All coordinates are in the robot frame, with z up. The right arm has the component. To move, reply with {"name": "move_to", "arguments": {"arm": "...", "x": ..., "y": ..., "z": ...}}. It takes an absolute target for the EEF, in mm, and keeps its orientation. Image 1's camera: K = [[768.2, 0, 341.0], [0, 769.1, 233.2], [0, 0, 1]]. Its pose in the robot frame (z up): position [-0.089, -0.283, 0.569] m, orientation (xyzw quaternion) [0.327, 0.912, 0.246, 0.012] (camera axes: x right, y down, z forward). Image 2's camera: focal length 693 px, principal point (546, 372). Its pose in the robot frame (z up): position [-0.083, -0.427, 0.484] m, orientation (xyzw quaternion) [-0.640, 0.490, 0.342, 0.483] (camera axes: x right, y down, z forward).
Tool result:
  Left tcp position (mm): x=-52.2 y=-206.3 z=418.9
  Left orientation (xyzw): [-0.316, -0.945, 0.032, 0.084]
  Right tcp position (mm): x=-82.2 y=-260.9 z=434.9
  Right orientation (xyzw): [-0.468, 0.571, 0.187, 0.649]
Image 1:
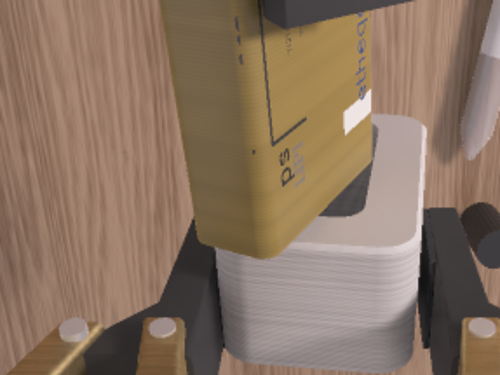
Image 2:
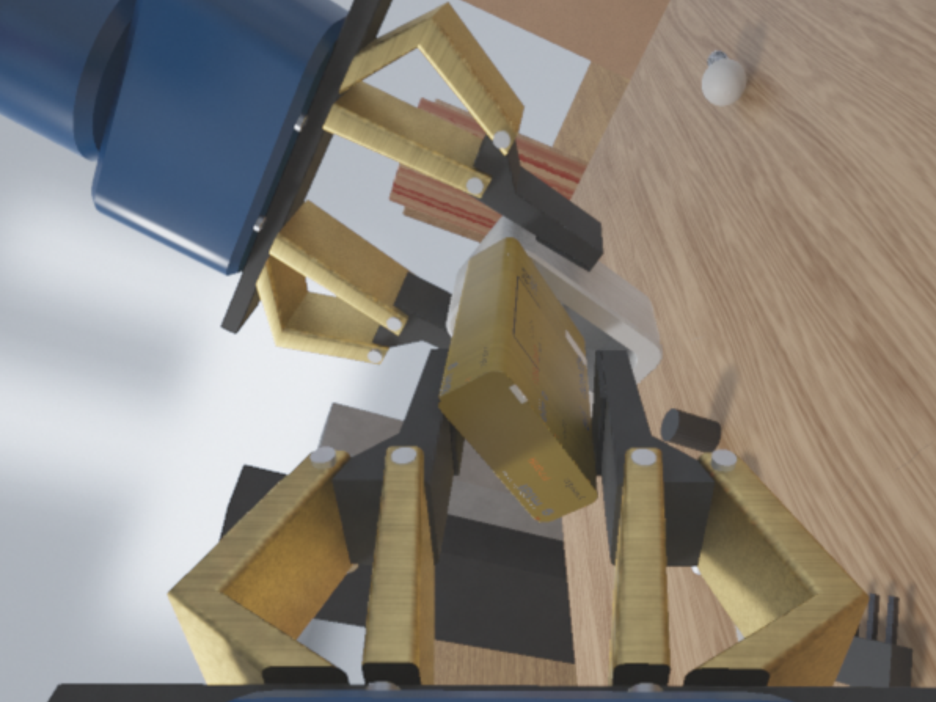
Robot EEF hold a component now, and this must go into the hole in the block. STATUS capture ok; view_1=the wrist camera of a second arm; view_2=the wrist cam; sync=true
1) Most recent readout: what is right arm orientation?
[-0.468, 0.571, 0.187, 0.649]

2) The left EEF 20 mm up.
{"name": "move_to", "arguments": {"arm": "left", "x": -52.2, "y": -206.3, "z": 438.9}}
